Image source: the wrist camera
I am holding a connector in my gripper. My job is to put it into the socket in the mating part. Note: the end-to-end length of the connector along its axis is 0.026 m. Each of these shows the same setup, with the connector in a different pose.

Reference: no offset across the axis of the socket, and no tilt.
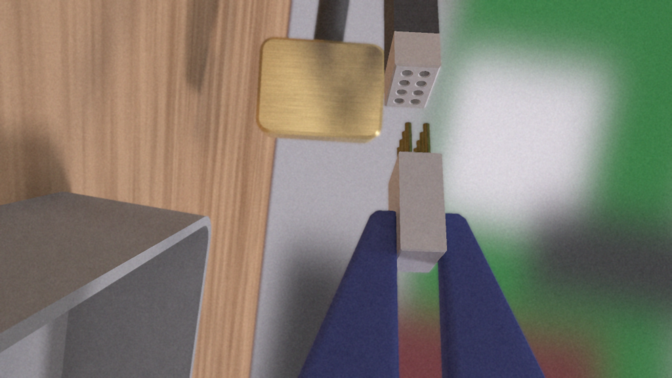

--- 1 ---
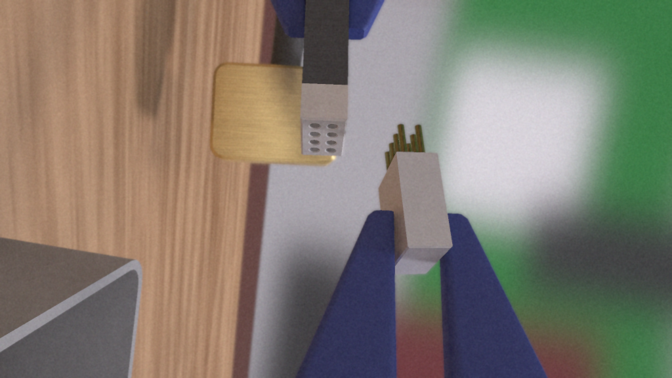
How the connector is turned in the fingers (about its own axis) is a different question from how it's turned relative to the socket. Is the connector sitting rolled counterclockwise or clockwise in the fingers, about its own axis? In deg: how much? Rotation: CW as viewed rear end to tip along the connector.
Clockwise, 6°
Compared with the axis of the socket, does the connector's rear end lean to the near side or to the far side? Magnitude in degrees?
Near side, 3°
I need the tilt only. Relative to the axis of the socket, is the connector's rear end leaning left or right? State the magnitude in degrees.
Right, 4°
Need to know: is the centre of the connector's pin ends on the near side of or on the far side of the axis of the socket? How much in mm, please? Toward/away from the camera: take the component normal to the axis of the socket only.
Near side, 0.8 mm
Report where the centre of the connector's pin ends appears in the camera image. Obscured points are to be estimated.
(402, 140)
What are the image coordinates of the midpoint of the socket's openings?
(322, 139)
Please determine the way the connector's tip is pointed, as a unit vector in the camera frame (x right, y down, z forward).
[-0.06, -0.90, 0.44]

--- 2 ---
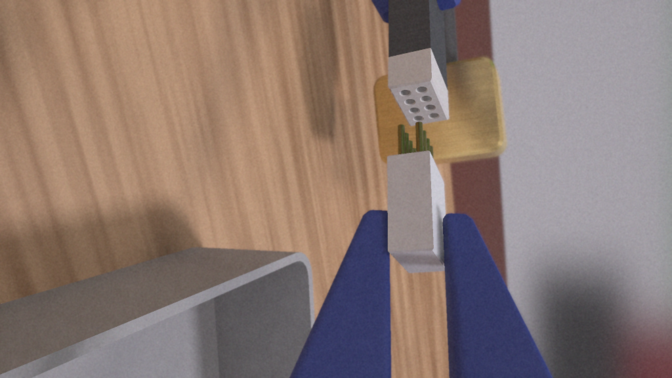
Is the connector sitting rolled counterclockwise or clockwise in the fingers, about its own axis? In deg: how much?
Counterclockwise, 23°
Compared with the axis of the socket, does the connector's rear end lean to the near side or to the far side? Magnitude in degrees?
Far side, 3°
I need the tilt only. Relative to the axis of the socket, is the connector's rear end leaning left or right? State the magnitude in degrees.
0°
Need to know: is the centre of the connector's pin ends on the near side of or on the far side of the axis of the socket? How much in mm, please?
Near side, 4.6 mm
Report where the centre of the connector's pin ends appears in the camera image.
(415, 136)
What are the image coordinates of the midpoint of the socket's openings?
(420, 105)
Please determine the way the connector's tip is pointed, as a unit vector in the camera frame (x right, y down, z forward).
[0.03, -0.92, 0.38]

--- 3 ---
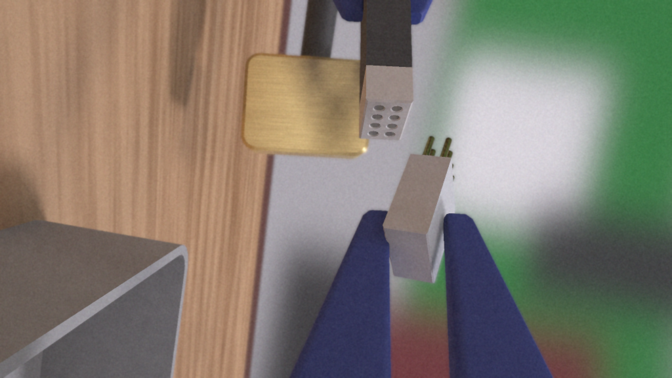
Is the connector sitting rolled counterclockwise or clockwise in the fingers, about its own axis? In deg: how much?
Counterclockwise, 15°
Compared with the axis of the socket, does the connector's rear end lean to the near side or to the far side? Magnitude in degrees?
Near side, 20°
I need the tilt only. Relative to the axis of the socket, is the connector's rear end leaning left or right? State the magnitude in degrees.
Left, 16°
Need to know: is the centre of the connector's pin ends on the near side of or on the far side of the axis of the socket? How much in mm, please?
Far side, 5.9 mm
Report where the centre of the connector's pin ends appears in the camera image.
(441, 158)
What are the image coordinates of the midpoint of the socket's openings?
(384, 122)
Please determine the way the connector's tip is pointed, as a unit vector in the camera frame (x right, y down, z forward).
[0.34, -0.72, 0.61]

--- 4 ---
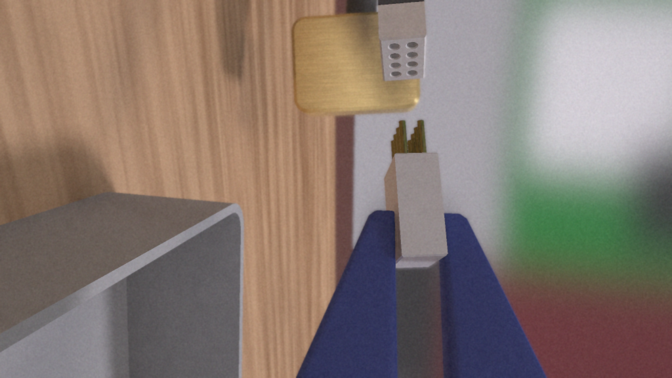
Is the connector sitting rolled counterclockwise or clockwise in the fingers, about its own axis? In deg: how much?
0°
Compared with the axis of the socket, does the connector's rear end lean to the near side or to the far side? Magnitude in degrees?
Far side, 4°
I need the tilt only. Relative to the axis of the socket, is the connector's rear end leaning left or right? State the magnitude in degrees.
Right, 2°
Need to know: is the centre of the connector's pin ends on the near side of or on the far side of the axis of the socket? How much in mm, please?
Far side, 0.3 mm
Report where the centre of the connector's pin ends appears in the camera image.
(406, 131)
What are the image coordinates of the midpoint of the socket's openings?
(403, 60)
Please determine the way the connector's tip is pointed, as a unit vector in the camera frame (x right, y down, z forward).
[-0.04, -0.96, 0.27]

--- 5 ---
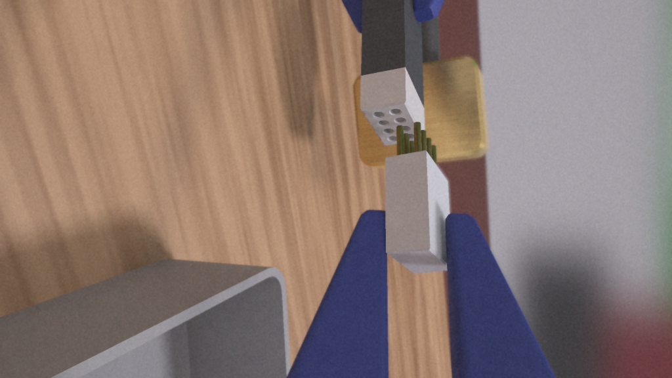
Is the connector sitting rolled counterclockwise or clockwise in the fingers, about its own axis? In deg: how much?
Counterclockwise, 28°
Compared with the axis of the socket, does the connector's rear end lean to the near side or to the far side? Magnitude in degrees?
Far side, 1°
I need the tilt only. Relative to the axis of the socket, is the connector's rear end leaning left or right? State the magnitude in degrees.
0°
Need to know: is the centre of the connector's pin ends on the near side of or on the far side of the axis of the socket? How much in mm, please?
Near side, 0.5 mm
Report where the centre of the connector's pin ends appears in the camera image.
(416, 137)
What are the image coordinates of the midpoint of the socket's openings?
(394, 126)
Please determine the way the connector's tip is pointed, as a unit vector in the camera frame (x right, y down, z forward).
[0.03, -0.92, 0.38]

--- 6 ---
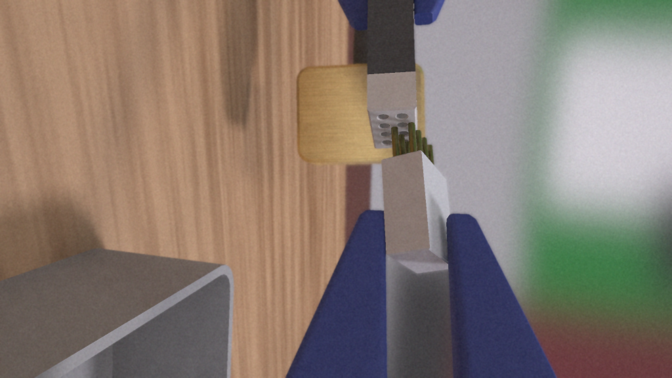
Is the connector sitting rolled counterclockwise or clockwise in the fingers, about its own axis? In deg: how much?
Counterclockwise, 30°
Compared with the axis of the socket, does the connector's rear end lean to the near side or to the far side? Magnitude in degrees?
0°
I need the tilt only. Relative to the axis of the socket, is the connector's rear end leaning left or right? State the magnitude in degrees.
Right, 3°
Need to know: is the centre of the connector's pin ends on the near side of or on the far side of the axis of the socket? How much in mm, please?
Far side, 2.5 mm
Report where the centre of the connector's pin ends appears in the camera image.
(412, 137)
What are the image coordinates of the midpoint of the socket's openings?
(394, 130)
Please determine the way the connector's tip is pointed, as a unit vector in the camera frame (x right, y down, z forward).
[-0.02, -0.92, 0.39]

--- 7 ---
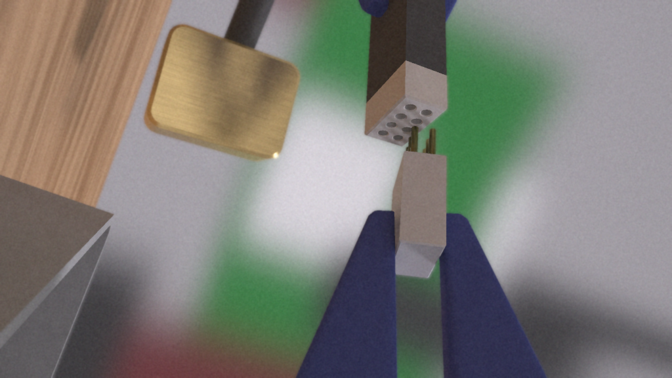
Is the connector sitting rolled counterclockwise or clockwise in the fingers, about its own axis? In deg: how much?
0°
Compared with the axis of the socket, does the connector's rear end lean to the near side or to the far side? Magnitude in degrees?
Near side, 5°
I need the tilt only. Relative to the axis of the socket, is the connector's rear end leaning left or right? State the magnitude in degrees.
Left, 1°
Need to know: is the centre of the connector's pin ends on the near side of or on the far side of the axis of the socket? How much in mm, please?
Far side, 6.7 mm
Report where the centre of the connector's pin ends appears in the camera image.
(419, 144)
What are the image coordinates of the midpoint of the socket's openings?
(403, 123)
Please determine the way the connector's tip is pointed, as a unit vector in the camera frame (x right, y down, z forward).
[0.10, -0.86, 0.50]
